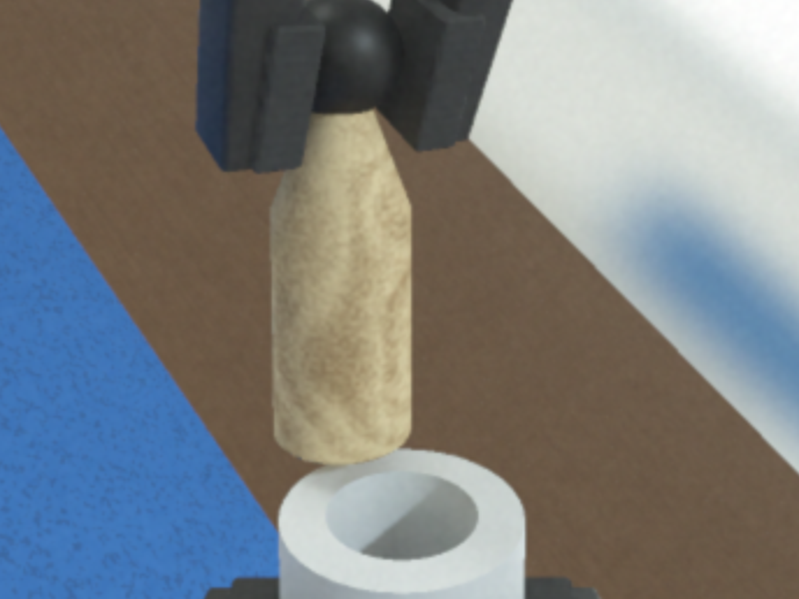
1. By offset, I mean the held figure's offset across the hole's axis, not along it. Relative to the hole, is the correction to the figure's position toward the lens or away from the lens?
Toward the lens

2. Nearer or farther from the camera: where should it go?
nearer

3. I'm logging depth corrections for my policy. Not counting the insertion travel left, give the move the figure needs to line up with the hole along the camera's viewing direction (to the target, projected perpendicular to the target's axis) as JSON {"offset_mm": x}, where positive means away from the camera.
{"offset_mm": -13}

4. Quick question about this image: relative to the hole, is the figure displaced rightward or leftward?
It's displaced leftward.

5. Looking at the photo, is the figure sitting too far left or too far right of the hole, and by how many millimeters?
Too far left, 7 mm
